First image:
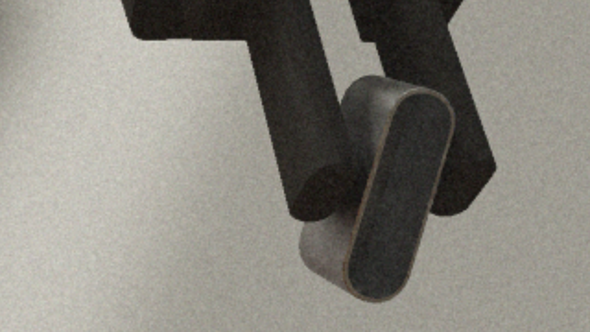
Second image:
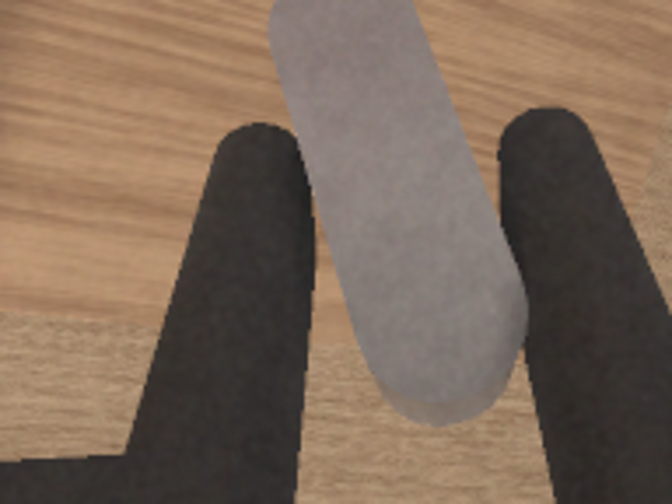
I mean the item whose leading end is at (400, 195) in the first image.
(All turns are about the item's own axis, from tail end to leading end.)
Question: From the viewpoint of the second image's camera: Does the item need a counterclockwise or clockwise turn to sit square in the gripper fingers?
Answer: Clockwise

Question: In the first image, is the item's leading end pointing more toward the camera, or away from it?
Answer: Toward

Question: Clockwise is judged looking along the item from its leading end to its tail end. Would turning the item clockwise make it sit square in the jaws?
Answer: No

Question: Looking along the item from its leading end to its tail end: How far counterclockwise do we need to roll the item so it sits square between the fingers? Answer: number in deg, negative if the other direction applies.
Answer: 16
